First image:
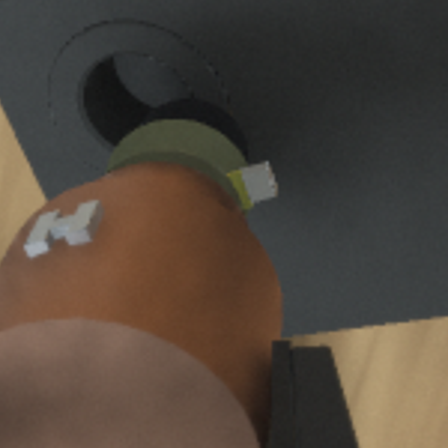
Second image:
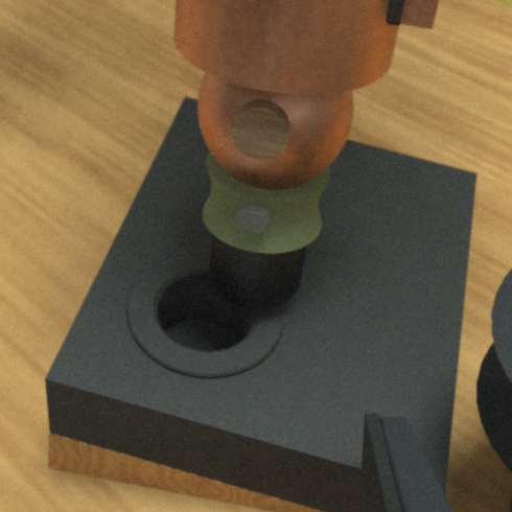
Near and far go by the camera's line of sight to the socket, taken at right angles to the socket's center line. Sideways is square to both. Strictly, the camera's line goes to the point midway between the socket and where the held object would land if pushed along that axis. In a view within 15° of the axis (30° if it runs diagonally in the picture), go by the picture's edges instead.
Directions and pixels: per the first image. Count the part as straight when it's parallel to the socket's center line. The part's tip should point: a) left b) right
b

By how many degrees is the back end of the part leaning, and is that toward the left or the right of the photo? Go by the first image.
4°, toward the right.

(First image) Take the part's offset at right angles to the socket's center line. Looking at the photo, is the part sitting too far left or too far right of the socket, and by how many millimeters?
Too far right, 11.5 mm

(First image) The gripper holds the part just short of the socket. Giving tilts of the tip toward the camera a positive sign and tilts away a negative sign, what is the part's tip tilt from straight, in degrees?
-11°

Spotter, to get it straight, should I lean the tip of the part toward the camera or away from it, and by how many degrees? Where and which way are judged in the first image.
Toward the camera, 11°
